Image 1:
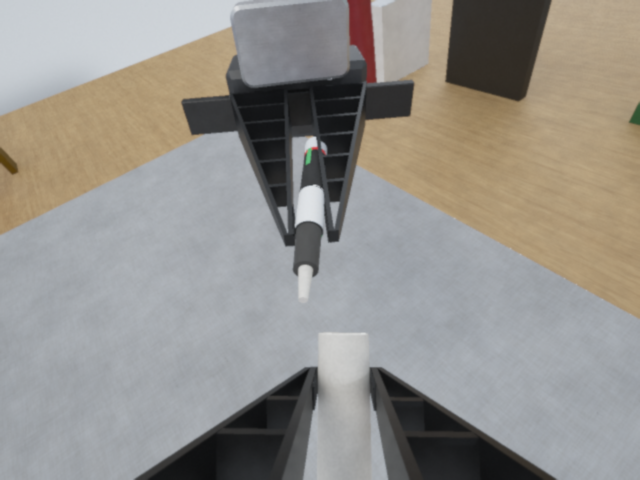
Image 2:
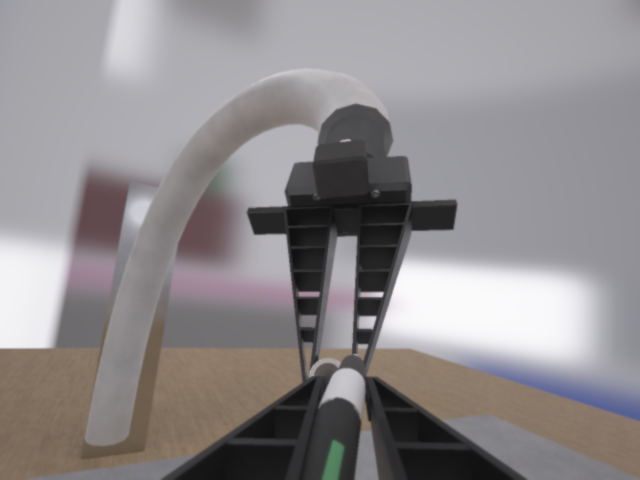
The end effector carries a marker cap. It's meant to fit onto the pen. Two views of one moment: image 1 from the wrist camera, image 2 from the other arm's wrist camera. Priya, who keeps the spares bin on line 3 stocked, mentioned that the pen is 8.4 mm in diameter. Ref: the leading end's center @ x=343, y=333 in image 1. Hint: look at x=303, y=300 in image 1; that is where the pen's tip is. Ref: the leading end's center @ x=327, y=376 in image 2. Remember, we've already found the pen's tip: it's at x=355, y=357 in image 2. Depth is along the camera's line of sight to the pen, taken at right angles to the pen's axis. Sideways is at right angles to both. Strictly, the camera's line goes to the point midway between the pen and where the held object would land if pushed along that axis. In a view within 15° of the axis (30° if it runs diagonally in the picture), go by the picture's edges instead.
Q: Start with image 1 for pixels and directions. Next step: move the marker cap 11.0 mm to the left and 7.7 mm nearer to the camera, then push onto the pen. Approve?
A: No. Tilt the marker cap's back end 33° nearer to the camera, pivoting on its leading end. Then make that move, and slide it straight on.
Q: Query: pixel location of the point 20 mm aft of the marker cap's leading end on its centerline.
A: x=343, y=414
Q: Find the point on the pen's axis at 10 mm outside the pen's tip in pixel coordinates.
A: x=300, y=333
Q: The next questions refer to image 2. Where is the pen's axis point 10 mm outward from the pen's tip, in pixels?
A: x=357, y=349
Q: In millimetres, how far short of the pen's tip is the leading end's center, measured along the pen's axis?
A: 4.7 mm
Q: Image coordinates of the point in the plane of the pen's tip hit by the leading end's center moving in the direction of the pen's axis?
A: x=325, y=381
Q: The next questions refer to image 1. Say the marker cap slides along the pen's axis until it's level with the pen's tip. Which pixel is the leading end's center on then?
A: x=343, y=318
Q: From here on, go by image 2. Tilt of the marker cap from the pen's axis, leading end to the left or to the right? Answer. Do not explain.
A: Left
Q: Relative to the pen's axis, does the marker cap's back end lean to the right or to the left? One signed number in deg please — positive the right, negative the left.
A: 12
